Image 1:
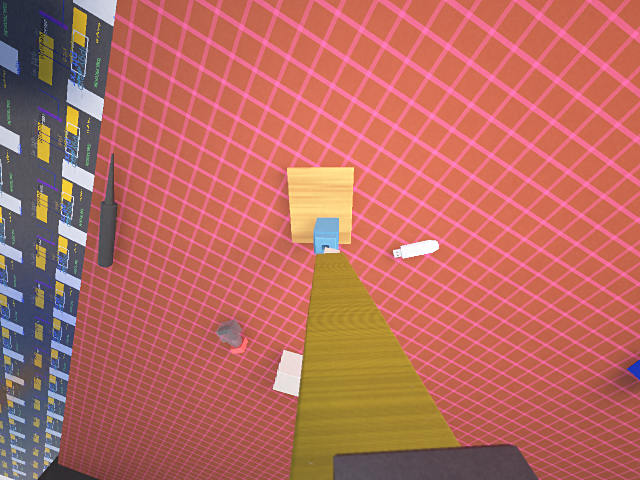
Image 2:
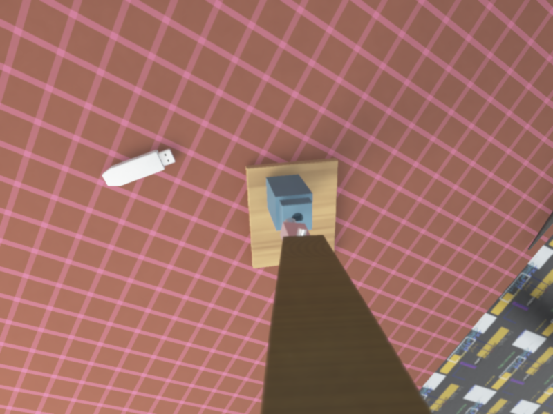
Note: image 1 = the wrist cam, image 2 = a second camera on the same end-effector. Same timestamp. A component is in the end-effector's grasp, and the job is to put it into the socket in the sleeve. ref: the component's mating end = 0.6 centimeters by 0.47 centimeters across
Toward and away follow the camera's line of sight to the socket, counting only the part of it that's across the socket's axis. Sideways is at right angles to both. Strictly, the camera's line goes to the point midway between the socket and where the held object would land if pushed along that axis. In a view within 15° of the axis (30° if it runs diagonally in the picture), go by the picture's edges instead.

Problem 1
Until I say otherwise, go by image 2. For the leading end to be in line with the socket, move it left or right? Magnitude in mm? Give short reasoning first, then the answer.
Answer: Leading end at (289, 222), socket at (297, 218)
Gap along the axis ≈ 4.0 mm
Pushed straight in, it lands at (287, 219)
Its miss has a component of 8.9 px left
Scale that way ≈ 1.96 px/mm
Offset = 8.9 / 1.96 = 4.5 mm
Answer: Right, 4.5 mm

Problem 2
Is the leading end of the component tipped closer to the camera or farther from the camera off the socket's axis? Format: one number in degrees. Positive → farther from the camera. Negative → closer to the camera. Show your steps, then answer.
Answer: If it were straight, the component would be seen about 30° from end-on
It's seen about 34° from end-on
Its back end leans 34 - 30 = 4° farther from the camera, so its leading end points closer to the camera
Answer: -4
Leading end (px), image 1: (331, 250)
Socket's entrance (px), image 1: (325, 247)
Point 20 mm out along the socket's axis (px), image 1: (323, 260)
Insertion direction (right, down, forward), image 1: [0.11, -0.42, 0.90]
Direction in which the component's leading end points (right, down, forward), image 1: [0.12, -0.33, 0.94]
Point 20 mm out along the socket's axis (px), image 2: (307, 236)
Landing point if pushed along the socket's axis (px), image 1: (331, 247)
